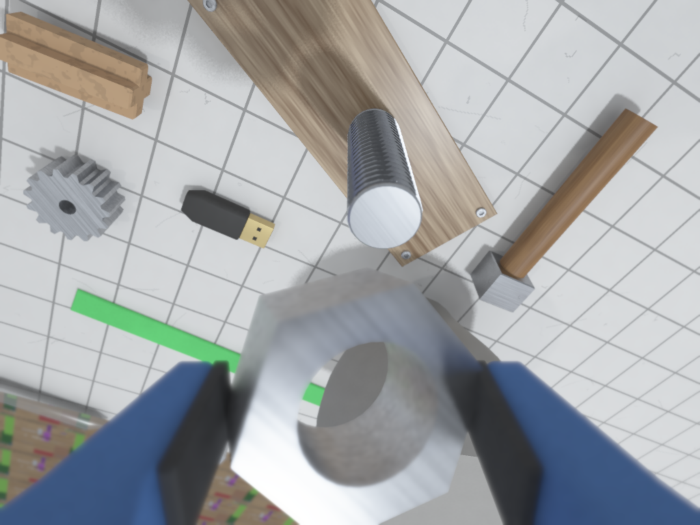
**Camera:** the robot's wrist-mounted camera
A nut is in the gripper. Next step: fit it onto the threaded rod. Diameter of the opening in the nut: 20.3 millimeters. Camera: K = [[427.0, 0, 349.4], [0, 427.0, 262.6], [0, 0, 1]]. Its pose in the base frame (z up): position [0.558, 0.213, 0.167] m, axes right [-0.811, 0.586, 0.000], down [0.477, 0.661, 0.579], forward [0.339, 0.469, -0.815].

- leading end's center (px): (333, 370)
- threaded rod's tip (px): (385, 218)
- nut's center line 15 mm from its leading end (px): (365, 408)
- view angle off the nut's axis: 26.9°
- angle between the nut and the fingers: 22.3°
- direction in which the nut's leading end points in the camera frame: [-0.33, -0.12, 0.94]
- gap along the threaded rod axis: 47.2 mm
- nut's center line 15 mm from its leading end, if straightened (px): (330, 453)

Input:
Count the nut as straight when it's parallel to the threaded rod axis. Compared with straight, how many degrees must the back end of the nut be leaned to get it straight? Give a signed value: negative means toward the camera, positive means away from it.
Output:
+27.2°

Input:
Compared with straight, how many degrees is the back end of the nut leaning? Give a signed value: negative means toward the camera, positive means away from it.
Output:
-27.2°

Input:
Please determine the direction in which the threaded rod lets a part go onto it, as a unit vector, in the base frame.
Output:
[0.00, 0.00, -1.00]

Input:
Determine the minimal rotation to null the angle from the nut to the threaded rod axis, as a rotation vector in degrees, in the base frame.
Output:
[-10, 32, 0]

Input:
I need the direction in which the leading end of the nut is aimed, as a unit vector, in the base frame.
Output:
[0.53, 0.17, -0.83]

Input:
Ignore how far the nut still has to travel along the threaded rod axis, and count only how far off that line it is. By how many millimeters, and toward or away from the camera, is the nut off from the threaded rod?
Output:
2.3 mm away from the camera.

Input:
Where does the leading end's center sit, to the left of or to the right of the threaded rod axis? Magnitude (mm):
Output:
left, 11.9 mm

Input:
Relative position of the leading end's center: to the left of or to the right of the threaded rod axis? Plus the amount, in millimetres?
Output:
left, 11.9 mm

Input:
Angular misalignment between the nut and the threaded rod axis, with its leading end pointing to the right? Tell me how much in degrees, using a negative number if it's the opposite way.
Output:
-20.7

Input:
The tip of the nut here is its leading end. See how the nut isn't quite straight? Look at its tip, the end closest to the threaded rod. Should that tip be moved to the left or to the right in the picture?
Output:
Right
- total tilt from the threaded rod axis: 33.6°
